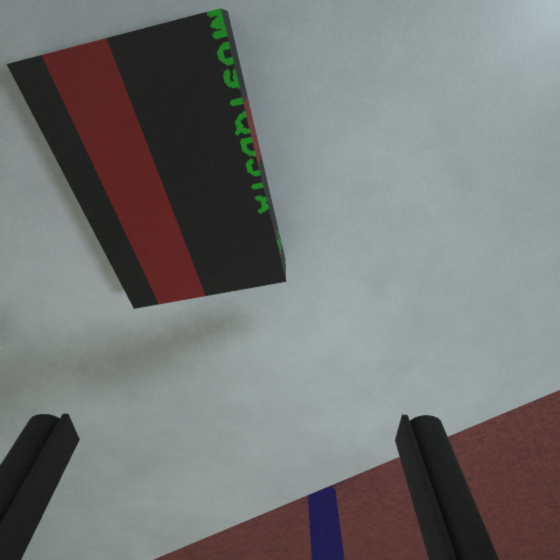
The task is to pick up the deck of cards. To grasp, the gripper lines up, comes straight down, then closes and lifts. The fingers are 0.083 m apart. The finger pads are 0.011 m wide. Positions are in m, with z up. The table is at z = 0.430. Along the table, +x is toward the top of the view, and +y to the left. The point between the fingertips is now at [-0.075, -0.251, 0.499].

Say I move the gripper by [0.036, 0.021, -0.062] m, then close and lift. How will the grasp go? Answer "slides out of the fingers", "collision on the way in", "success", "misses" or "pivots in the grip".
success

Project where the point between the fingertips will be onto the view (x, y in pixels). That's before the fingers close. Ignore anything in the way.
[187, 204]
